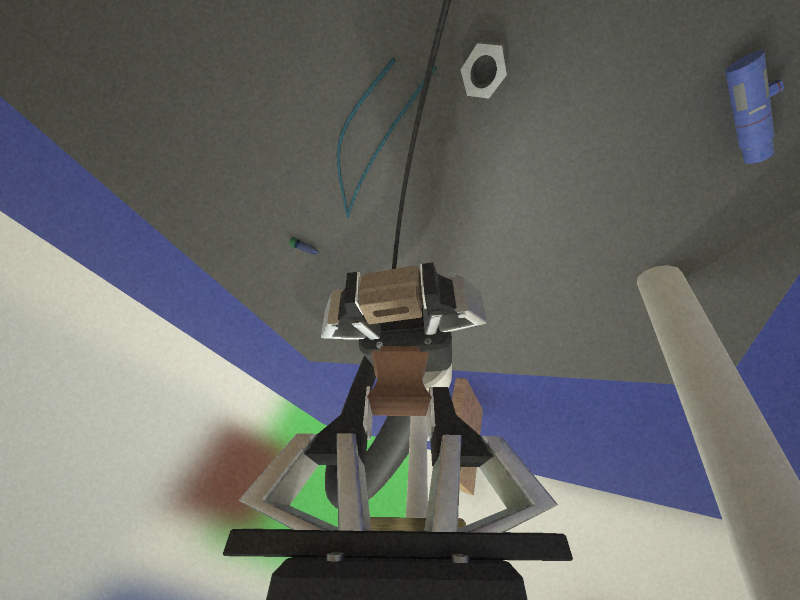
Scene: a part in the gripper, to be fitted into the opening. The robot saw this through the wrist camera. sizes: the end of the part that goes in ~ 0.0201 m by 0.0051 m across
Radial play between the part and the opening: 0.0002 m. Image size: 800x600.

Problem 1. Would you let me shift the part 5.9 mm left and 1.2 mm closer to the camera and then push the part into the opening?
Not yet. Turn the part 14 deg counterclockwise, as seen from its rear end. Then make that move, and push it straight in.
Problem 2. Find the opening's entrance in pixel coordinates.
(390, 311)
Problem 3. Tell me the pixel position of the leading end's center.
(400, 348)
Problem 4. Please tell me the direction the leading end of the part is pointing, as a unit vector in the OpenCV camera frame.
[0.01, -0.75, 0.66]
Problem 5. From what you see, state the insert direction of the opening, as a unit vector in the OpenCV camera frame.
[0.03, -0.73, 0.68]
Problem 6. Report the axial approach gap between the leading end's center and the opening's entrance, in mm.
22.8 mm
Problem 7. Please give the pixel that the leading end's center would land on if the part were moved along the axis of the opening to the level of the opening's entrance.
(401, 313)
